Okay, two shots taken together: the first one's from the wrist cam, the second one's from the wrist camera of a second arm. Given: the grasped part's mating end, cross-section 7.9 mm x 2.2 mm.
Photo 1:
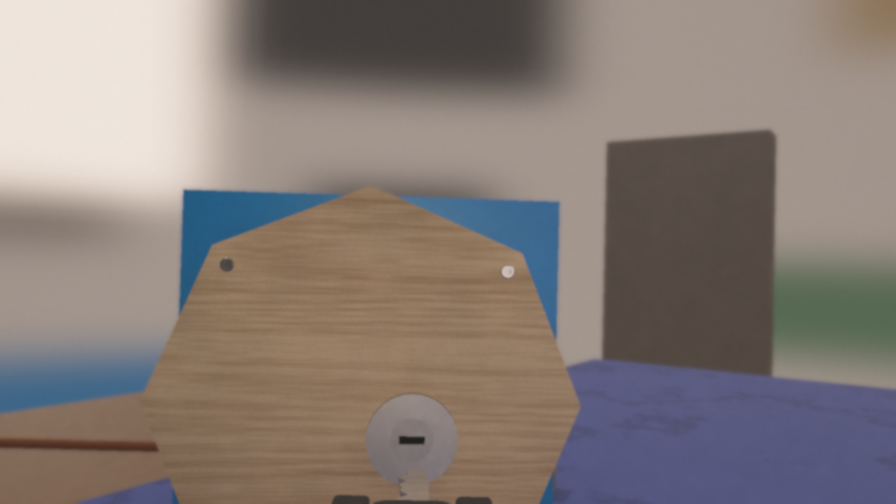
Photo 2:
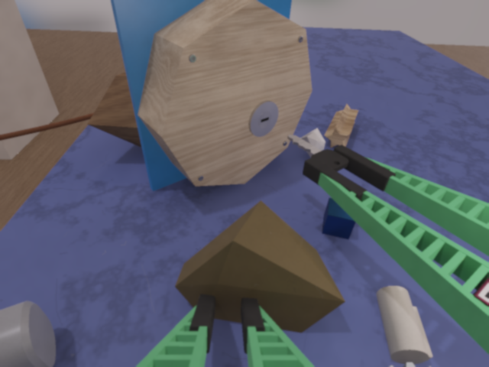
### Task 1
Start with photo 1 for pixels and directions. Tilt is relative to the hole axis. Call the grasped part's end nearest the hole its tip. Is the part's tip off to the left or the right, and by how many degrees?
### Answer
The right, 2°
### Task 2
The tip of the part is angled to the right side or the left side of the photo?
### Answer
It is angled to the right side.
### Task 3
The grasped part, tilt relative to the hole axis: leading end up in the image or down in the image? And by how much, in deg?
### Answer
1° down
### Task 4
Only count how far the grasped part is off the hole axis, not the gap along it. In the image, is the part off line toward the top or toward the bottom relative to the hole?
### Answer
Toward the bottom
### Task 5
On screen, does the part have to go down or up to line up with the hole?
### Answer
Up
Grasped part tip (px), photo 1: (413, 472)
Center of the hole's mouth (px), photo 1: (411, 440)
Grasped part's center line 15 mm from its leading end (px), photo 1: (413, 488)
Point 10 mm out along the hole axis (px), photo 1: (412, 448)
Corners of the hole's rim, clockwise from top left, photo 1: (399, 436), (424, 436), (424, 444), (398, 444)
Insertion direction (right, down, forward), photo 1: [-0.07, 0.02, 1.00]
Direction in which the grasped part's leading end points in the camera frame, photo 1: [-0.04, 0.04, 1.00]
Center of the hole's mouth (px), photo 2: (264, 119)
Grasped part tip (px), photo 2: (288, 136)
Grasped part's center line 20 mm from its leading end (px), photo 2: (308, 148)
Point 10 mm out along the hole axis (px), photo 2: (273, 124)
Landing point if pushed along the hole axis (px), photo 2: (264, 122)
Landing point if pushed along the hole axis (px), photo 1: (411, 446)
